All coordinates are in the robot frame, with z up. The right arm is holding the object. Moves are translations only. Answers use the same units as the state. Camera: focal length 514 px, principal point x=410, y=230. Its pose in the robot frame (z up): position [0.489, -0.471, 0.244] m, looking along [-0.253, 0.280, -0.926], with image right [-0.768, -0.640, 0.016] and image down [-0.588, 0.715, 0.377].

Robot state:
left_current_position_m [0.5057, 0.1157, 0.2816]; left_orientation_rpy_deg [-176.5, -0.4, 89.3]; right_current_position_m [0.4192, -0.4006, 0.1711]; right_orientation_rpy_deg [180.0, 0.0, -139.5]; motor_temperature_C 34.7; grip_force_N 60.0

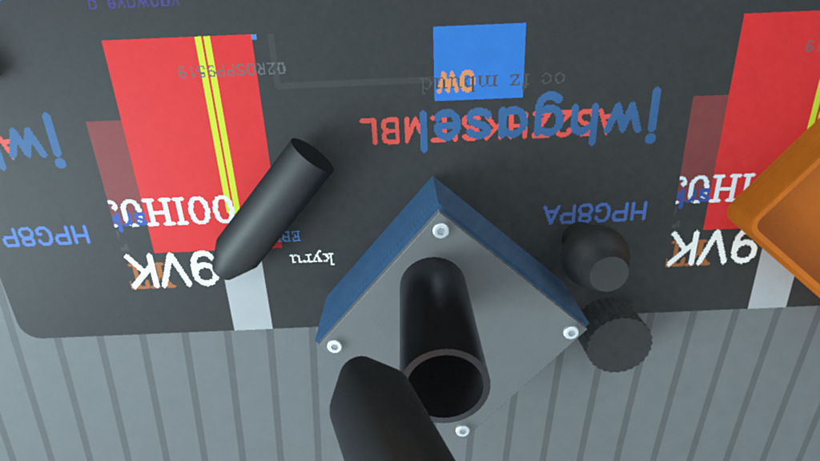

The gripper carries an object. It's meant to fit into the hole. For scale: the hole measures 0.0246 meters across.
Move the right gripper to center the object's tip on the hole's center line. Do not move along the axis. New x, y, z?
[0.3925, -0.4103, 0.1711]
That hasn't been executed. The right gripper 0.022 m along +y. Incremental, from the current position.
[0.0000, 0.0220, 0.0000]
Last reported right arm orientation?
[180.0, 0.0, -139.5]
